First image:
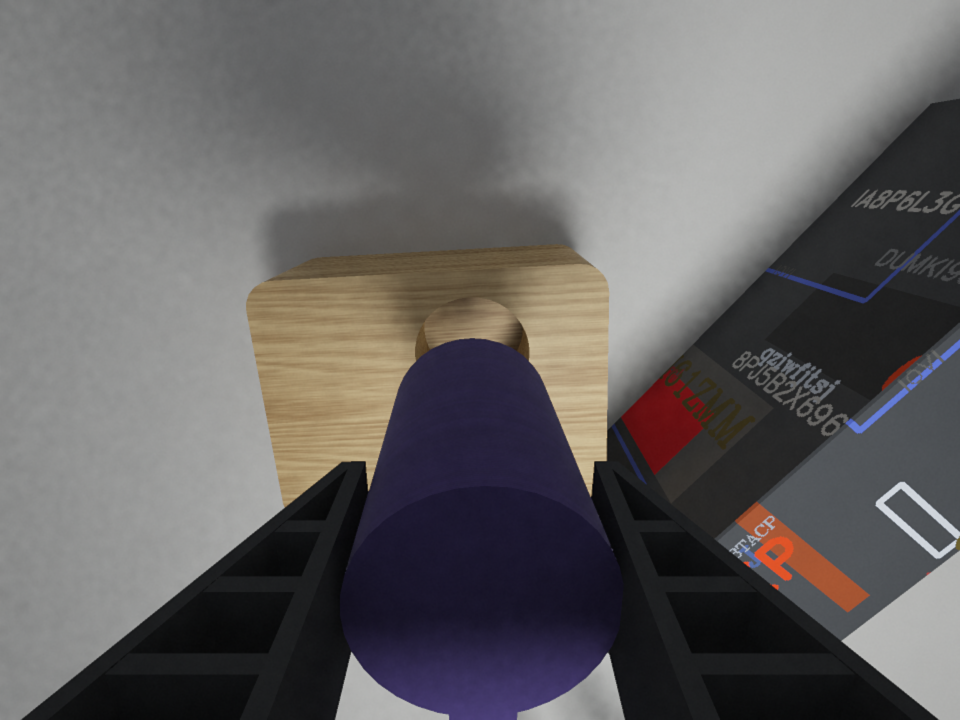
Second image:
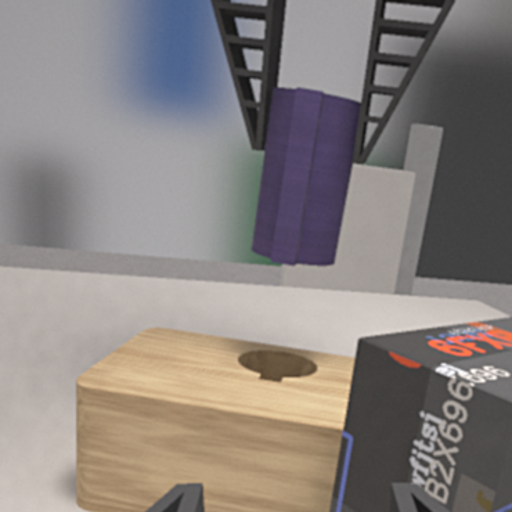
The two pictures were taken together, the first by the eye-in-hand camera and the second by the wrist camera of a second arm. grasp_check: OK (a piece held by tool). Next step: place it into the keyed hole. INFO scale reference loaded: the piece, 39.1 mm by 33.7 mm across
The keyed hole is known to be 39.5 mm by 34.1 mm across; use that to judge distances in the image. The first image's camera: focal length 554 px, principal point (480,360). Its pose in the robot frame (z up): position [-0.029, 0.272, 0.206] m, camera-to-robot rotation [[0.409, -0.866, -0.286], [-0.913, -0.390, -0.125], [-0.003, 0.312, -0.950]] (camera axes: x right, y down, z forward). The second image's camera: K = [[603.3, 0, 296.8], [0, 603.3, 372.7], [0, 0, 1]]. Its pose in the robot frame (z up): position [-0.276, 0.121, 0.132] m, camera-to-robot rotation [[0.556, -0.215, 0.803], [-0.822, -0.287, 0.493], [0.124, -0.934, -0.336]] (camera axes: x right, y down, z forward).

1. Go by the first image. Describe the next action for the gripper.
Swing the piece's back end 2 degrees to the left, pivoting on its leading end. Roll it 3 degrees anticlockwise, as seen from its back end. Move the piece 0.7 mm to the left and 1.0 mm away from the viewer. Then push it straight in.
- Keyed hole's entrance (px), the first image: (472,353)
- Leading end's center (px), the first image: (472,412)
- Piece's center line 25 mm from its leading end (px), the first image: (475,469)
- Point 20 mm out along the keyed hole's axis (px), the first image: (471,376)
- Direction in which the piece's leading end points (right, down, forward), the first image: [-0.04, -0.31, 0.95]
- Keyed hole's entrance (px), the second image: (277,363)
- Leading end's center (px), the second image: (293,255)
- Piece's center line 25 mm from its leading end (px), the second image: (303,191)
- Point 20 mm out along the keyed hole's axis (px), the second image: (283,317)
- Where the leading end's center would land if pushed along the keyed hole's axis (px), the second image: (280,362)
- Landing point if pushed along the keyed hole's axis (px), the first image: (474,350)
